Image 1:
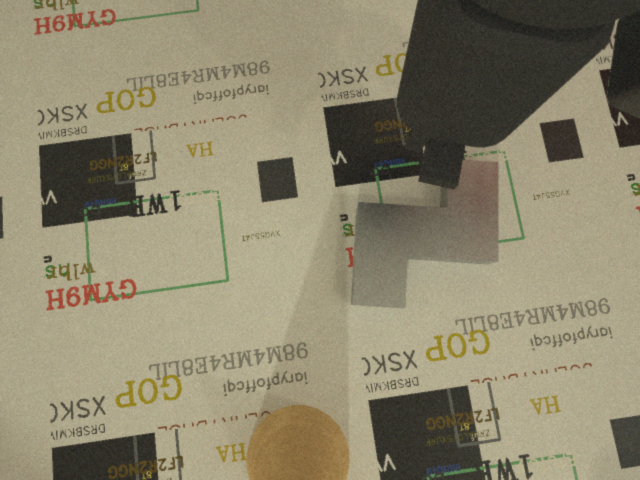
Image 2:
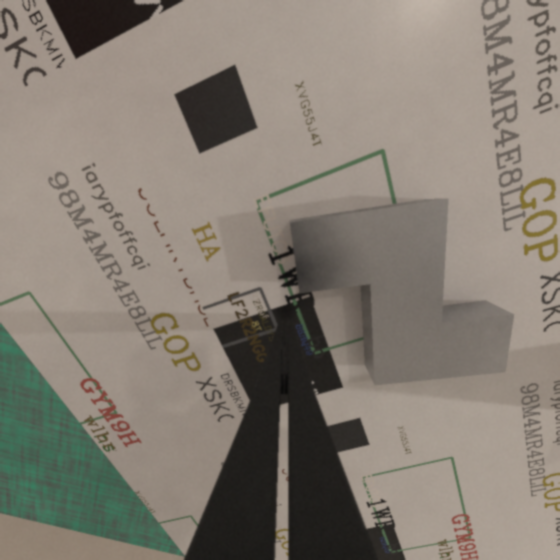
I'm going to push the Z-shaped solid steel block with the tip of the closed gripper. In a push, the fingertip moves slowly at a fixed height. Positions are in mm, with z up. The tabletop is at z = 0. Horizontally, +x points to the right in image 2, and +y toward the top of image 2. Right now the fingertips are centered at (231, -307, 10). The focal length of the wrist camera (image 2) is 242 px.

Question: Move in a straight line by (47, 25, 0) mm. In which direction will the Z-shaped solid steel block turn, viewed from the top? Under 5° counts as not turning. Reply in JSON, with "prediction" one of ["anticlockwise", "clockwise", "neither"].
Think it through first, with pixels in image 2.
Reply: The push goes from (285, 331) to (395, 281).
In image 2, it goes mostly right.
The center of mass is at (398, 297).
The push's line passes above the center of mass.
Pushing right, above the center of mass, turns it clockwise.
Answer: {"prediction": "clockwise"}

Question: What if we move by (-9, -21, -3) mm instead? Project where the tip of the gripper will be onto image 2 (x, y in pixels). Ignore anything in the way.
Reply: (267, 364)

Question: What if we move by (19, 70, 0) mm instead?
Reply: (336, 166)

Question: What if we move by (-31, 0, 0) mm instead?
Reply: (219, 330)
